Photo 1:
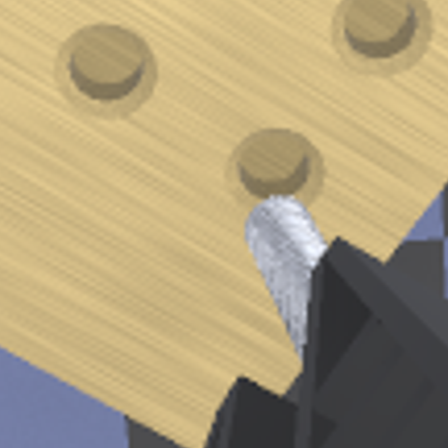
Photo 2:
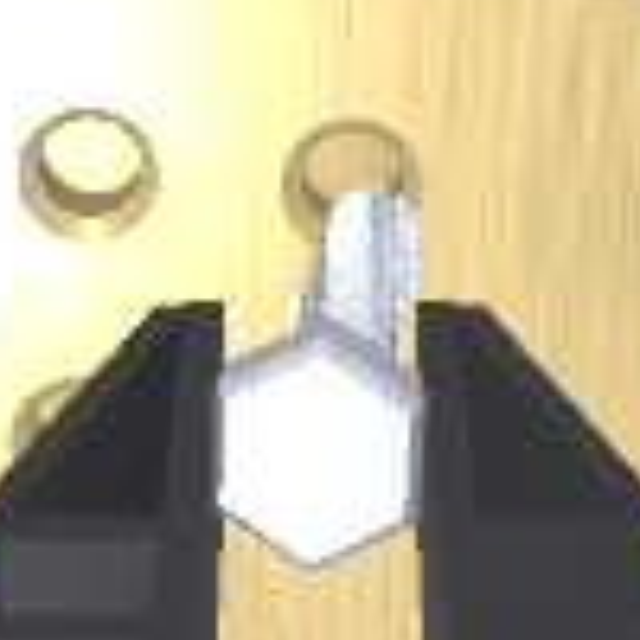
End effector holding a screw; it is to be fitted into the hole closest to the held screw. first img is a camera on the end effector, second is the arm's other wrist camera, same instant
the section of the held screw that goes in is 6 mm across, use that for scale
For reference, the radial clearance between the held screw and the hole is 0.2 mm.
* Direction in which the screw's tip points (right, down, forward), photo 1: [-0.21, -0.33, 0.92]
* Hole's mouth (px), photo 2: [352, 188]
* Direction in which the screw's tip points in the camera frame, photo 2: [0.09, -0.06, 0.99]
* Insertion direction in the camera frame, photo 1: [-0.06, -0.35, 0.94]
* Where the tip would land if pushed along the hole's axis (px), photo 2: [370, 183]

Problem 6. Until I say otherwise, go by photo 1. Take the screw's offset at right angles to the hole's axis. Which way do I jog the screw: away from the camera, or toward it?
toward

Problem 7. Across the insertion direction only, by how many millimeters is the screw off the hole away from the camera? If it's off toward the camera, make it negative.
+1 mm
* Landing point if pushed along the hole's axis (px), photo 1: [271, 185]
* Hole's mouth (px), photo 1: [275, 174]
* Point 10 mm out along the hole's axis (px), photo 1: [282, 224]
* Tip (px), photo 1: [277, 226]

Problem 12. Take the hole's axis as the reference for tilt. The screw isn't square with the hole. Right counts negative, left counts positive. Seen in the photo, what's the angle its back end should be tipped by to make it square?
9°

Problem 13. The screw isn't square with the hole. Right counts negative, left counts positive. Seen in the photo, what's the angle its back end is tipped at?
-9°
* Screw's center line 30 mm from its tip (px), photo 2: [327, 411]
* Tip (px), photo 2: [372, 235]
